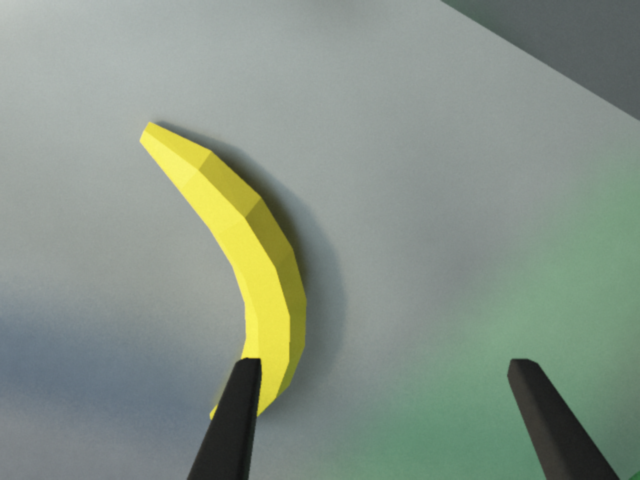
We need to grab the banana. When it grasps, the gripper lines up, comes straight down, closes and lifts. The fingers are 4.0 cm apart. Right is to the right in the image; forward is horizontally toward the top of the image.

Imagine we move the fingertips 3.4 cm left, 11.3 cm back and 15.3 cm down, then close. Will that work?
No
